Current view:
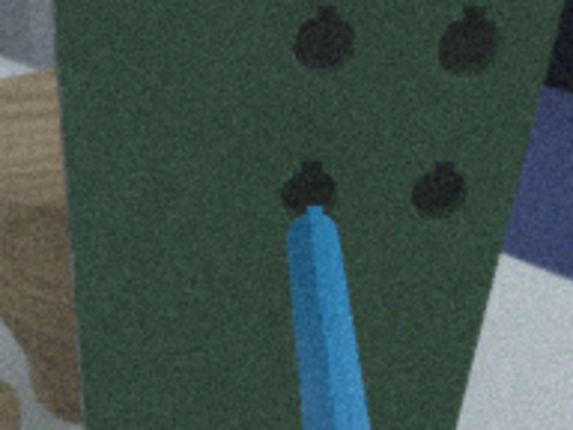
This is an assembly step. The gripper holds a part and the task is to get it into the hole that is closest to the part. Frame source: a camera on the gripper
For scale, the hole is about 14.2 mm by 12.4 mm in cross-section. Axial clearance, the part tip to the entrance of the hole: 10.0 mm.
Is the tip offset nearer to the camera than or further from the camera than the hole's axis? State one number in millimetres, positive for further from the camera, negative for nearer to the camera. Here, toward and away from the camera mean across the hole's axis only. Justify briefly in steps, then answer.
Tip at (312, 236), hole at (309, 196)
Gap along the axis ≈ 10.0 mm
Pushed straight in, it lands at (306, 213)
Its miss has a component of 15.6 px further from the camera
Scale that way ≈ 4.03 px/mm
Offset = 15.6 / 4.03 = 3.9 mm
=> +3.9

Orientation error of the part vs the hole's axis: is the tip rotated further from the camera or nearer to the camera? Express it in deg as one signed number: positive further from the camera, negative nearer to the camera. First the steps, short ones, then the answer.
If it were straight, the part would be seen about 31° from end-on
It's seen about 30° from end-on
Its tail end leans 31 - 30 = 1° nearer to the camera, so its tip points further from the camera
=> +1

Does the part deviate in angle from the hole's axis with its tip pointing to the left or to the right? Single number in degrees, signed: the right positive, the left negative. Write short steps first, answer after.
Tip at (312, 236)
50 mm back along its center line: (330, 379)
If it were straight, that would be at (346, 380)
The difference has a component of 15.2 px to the left
At about 5.69 px/mm, that's 15.2 / 5.69 = 2.7 mm
Its tail end leans asin(2.7 / 50) = 3° that way, so its tip points to the right
=> +3

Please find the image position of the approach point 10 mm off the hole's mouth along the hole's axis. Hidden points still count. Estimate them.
(314, 218)

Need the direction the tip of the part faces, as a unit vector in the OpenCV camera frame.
[0.02, -0.67, 0.74]
